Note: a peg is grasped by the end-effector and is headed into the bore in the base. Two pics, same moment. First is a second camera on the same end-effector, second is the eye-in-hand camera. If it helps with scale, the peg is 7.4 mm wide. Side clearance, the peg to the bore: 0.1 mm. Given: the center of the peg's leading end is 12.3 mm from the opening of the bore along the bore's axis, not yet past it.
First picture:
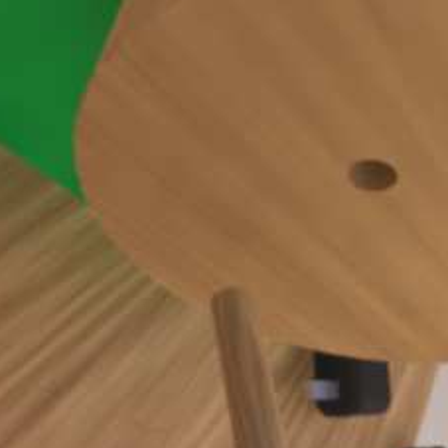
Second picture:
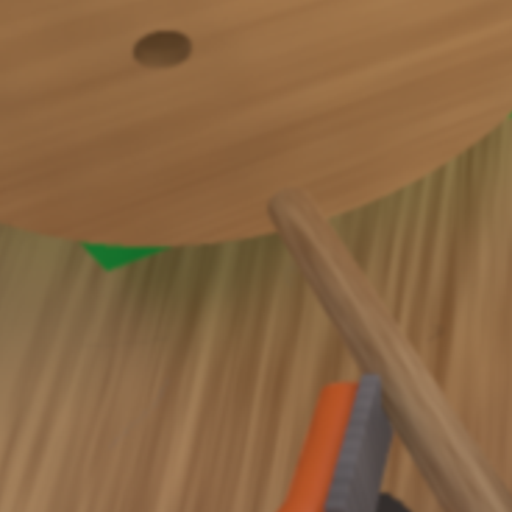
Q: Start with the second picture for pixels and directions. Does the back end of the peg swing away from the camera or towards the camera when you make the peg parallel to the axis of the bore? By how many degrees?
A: away, 22 degrees
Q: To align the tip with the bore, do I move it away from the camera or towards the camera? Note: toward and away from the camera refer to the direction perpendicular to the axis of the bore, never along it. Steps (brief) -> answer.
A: The second picture: tip at [289, 205], bore at [163, 50]
The first picture: tip at [231, 298], bore at [372, 176]
Let g be the gap along the axis, d the offset away from the second picture's camera, and s the offset to the right in the second picture
s ≈ 8.1 mm
In the second picture it looks 29.1 mm out along the axis: 0.73 g + 0.69 d - 0.03 s = 29.1
In the first picture it looks -21.9 mm across the axis (right is positive): -0.87 d + 0.49 s = -21.9
Solving: g = 12.1 mm, d = 29.7 mm
=> towards
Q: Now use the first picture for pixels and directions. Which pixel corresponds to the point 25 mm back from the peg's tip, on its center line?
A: [258, 434]
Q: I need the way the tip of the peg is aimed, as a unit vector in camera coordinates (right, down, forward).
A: [-0.27, -0.78, 0.57]
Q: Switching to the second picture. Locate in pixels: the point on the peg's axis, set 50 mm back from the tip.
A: [410, 397]
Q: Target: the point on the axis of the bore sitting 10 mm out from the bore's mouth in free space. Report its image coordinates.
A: [183, 101]
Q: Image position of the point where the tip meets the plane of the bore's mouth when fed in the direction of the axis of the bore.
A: [264, 149]
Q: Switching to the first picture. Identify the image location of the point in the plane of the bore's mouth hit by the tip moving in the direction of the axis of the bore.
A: [244, 238]
